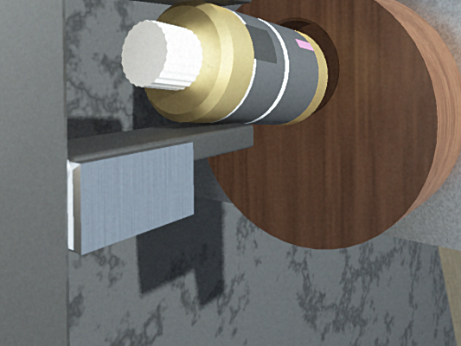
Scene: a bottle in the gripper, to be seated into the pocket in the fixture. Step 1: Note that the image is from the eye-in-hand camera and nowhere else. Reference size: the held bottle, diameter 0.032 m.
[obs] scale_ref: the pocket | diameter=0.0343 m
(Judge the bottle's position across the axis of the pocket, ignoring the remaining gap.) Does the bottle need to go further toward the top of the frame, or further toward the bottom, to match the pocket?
Further toward the top
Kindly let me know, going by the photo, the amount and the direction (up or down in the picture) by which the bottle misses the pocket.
Down, 3.4 mm
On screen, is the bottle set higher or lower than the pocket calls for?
lower
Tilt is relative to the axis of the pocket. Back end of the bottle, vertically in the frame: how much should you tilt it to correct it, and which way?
6.7°, down
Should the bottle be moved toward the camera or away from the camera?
away from the camera
